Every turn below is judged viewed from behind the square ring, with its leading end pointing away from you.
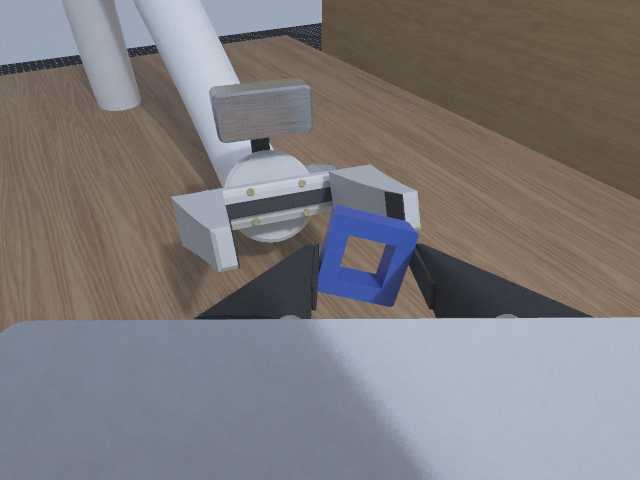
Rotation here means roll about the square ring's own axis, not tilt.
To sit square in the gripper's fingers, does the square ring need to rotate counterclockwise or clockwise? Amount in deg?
Counterclockwise, 15 degrees

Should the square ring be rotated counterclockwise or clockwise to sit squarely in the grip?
Counterclockwise
